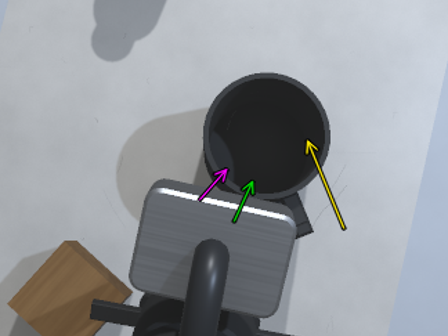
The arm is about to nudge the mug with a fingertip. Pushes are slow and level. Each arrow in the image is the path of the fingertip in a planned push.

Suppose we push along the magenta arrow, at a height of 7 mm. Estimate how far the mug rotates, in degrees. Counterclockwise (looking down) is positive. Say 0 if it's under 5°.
-9
